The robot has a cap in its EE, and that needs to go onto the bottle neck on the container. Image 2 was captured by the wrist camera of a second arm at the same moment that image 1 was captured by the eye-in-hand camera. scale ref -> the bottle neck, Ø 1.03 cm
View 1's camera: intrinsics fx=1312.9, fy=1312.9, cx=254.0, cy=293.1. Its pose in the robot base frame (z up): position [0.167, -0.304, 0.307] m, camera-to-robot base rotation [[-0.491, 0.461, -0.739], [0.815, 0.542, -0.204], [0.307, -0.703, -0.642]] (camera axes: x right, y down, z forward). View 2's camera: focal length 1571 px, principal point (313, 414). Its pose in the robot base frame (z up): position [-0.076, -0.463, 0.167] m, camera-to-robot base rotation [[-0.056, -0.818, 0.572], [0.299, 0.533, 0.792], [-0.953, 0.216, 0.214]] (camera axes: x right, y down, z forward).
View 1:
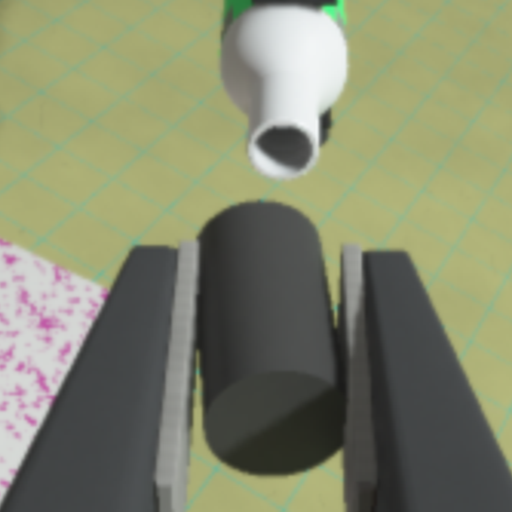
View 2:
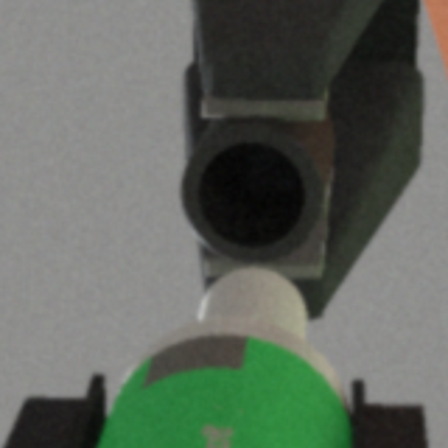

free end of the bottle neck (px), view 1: (283, 150)
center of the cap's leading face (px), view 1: (257, 251)
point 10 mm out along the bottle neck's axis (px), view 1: (282, 190)
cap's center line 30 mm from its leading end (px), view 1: (277, 422)
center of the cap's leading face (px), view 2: (251, 195)
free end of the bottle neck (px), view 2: (253, 316)
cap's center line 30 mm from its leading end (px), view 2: (272, 140)
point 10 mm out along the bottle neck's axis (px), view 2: (260, 278)
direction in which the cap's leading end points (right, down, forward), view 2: [-0.05, 0.36, -0.93]
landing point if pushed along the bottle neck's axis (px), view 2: (231, 285)
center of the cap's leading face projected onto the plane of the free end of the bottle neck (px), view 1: (260, 137)
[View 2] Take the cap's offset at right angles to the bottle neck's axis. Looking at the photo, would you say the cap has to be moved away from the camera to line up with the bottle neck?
Yes
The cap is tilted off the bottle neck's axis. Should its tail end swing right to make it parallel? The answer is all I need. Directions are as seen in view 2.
no
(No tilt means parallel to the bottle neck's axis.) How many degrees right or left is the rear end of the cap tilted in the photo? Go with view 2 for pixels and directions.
2° right.
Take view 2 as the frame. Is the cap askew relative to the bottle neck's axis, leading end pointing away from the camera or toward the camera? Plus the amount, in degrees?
toward, 5°
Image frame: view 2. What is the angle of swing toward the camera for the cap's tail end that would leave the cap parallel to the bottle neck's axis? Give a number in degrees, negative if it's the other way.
5
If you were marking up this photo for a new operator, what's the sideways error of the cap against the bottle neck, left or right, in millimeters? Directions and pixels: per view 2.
Left, 3 mm
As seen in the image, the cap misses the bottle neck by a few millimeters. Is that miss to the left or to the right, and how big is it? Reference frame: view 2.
To the left, 3 mm
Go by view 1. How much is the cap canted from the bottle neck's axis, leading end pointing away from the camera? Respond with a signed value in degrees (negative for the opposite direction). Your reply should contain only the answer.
-1
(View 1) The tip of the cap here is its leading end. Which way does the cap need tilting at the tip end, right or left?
Right
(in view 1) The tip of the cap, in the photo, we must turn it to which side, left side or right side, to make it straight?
right
